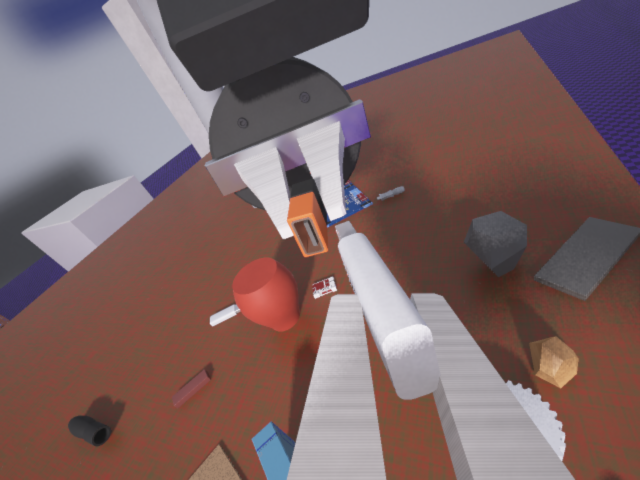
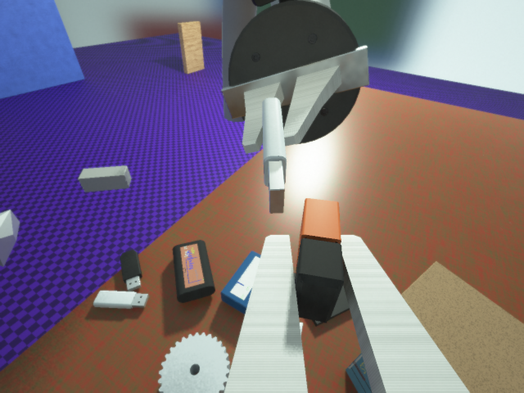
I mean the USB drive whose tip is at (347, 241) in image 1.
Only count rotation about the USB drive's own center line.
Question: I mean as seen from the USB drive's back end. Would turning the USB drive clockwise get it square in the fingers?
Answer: yes
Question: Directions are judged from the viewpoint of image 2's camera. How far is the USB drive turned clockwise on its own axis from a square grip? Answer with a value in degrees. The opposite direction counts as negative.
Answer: 18
